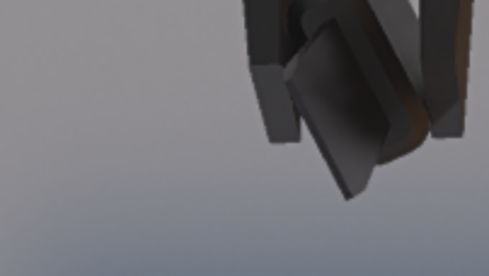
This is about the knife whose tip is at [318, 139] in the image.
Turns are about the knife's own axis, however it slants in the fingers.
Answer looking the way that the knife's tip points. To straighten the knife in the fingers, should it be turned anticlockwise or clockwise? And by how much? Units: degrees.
25 degrees anticlockwise
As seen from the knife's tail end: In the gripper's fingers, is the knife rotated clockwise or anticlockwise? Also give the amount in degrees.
25 degrees clockwise
